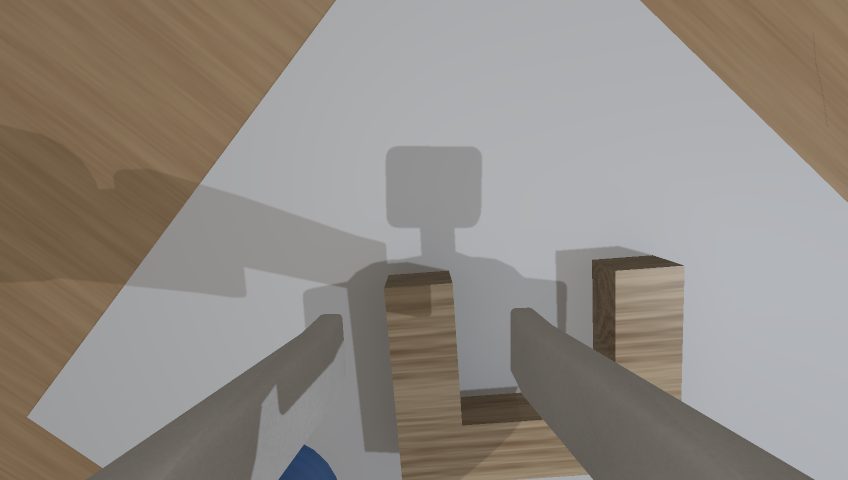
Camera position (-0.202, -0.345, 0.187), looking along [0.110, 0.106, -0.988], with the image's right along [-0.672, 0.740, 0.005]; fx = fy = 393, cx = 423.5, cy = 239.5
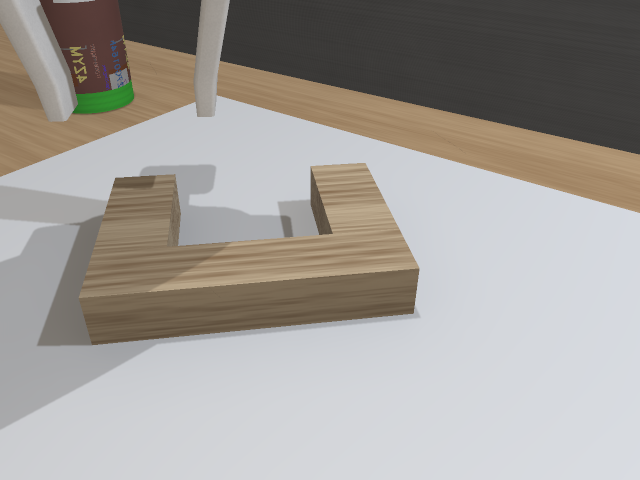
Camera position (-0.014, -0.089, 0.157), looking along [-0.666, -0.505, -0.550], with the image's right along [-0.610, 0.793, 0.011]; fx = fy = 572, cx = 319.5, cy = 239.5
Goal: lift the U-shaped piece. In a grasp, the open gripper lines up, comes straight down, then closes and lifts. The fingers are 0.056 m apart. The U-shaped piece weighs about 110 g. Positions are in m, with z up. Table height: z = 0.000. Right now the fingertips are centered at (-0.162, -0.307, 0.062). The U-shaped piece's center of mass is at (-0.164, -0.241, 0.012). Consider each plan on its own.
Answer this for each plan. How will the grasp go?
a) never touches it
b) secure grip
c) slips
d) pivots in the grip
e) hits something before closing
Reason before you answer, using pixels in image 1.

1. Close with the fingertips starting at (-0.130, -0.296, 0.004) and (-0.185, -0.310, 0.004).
Open fingertips: (398, 354) and (453, 256)
Their height above the table: 0.004 m
Way in: a finger hits the U-shaped piece at (411, 397).
Answer: e

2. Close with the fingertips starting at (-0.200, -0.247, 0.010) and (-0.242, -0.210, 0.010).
Open fingertips: (572, 324) and (691, 311)
Their height above the table: 0.010 m
Way in: clear.
The fingers overlap it by 0.013 m from their tips.
Width at the pads: 0.029 m
Once gripped, the pads press on it head-on.
Weight: about 110 g
Center of mass: (531, 386), 0.058 m horizontally from the middle of where it's gripped
The pads can hold that.
Answer: b

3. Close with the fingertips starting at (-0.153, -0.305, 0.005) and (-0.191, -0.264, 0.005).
Open fingertips: (416, 312) and (532, 310)
Their height above the table: 0.005 m
Way in: a finger hits the U-shaped piece at (400, 350).
Answer: e
